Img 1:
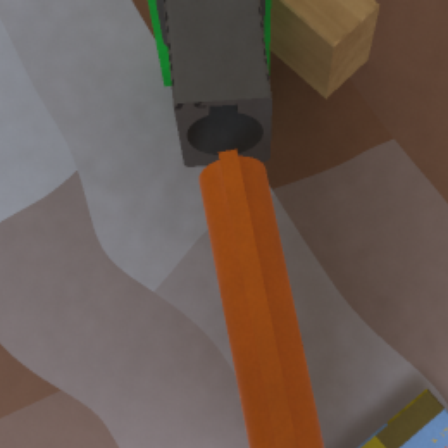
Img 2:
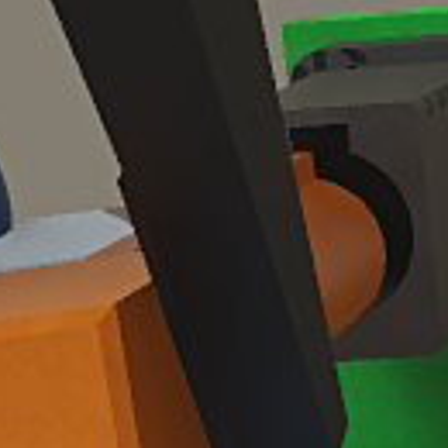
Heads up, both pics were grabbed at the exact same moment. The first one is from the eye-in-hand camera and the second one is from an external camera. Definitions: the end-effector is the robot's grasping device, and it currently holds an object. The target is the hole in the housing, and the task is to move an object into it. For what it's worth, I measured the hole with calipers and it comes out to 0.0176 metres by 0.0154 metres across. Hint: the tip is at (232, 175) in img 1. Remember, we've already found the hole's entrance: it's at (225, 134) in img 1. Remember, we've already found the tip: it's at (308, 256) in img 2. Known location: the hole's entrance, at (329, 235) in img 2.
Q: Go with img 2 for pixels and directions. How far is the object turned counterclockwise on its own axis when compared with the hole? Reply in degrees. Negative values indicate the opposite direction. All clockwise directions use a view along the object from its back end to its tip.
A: +4

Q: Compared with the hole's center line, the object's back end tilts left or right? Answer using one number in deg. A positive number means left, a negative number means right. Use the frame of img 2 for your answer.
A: -4

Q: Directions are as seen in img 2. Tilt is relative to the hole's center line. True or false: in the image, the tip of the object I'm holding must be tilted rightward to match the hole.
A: True

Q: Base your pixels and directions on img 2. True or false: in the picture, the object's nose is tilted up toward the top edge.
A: False

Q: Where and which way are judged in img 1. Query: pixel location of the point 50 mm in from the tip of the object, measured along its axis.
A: (280, 416)

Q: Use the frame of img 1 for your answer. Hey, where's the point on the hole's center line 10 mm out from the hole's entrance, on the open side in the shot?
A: (230, 180)

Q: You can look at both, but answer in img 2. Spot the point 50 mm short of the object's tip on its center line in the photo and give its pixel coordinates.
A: (171, 353)

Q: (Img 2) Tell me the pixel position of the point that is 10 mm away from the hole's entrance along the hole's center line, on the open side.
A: (298, 255)

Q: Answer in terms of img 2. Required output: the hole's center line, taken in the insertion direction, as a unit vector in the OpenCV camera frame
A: [0.19, -0.10, 0.98]

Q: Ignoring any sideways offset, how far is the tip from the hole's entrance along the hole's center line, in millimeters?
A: 9 mm

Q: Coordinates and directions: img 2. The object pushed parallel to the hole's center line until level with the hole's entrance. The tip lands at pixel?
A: (335, 238)

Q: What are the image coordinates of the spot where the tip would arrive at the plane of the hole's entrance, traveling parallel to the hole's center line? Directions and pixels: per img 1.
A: (228, 135)

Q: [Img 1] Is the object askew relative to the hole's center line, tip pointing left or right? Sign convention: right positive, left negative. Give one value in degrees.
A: -5

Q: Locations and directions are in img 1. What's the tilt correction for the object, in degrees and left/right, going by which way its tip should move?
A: 5° right
